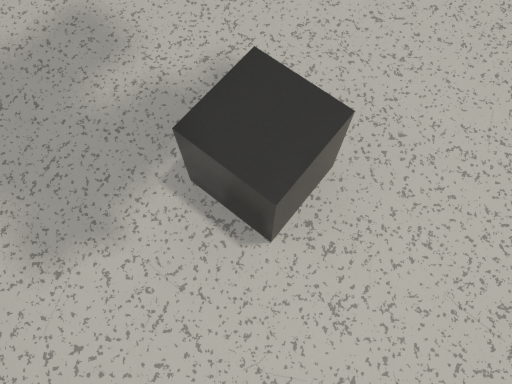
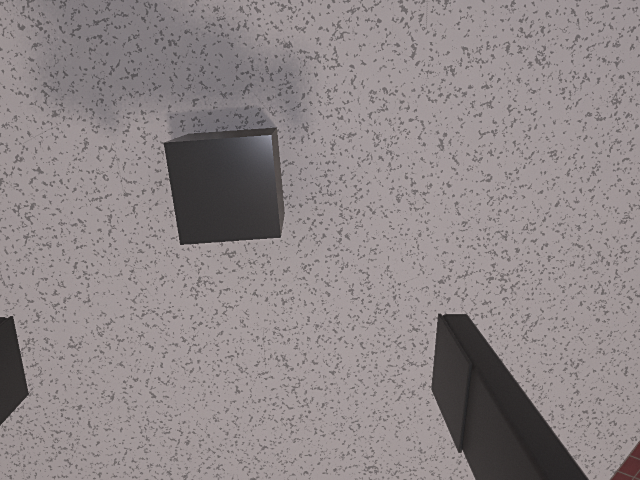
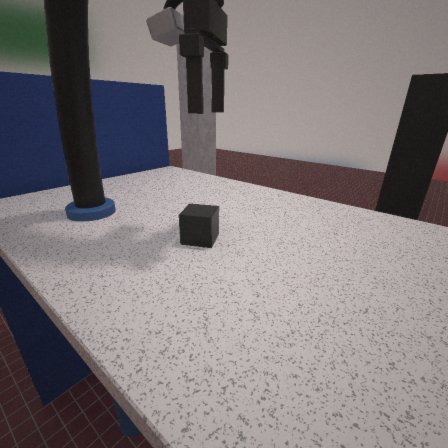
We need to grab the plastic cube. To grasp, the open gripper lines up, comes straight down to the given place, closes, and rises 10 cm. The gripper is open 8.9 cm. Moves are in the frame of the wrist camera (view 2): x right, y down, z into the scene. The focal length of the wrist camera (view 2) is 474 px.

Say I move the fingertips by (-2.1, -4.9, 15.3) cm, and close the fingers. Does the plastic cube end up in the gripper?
Yes

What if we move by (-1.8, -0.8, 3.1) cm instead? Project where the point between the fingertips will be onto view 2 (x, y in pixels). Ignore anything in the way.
(187, 300)

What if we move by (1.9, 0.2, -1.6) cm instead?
(319, 385)

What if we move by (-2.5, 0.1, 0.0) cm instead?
(118, 357)

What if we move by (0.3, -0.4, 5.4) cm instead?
(269, 302)
